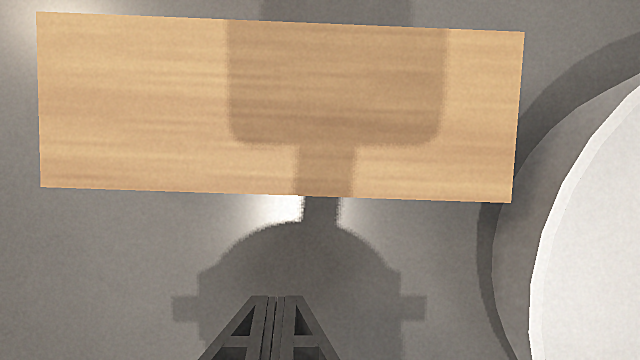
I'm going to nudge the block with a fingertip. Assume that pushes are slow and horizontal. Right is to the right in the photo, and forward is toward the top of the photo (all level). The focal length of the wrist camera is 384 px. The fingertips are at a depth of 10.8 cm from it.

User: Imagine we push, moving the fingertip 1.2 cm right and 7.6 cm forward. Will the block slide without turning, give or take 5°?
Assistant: No.

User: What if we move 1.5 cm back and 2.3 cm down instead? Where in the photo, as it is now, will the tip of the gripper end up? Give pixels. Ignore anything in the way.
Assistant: (285, 327)

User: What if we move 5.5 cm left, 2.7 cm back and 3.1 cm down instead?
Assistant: (136, 349)
